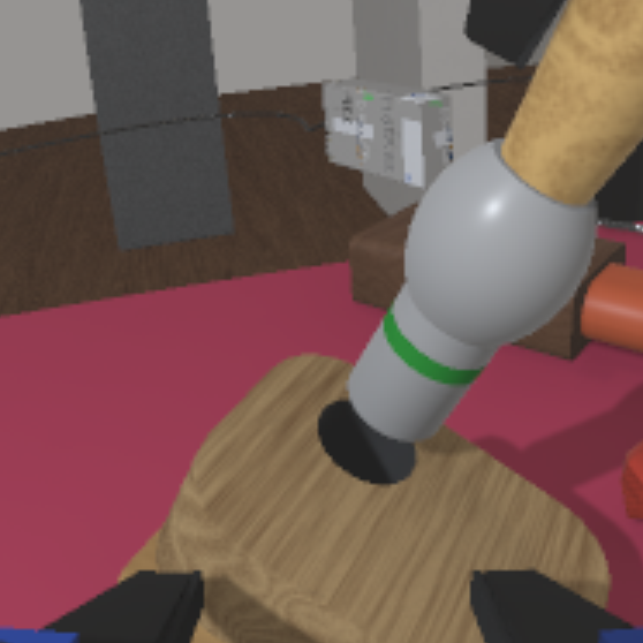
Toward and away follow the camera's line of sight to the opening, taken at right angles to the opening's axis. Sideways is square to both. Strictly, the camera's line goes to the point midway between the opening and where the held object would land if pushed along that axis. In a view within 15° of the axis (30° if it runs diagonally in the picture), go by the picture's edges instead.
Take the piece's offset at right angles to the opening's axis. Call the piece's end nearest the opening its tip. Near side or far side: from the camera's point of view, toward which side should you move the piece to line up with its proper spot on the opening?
Near side
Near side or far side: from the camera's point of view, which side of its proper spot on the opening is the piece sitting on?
Far side
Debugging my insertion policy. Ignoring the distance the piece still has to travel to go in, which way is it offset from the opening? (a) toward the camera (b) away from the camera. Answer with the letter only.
b
